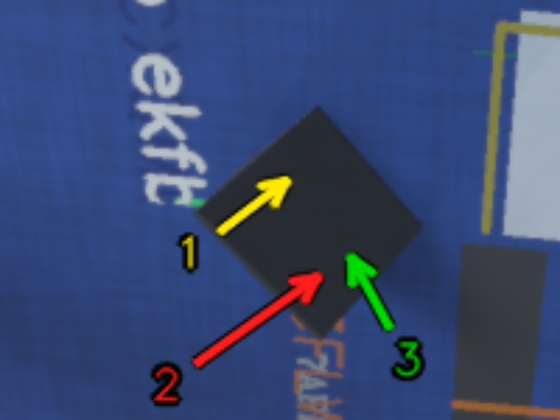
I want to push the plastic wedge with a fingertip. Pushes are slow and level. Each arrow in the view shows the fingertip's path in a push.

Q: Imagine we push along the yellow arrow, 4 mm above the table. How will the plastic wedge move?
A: It slides, and turns clockwise by about 40° (seen from above).
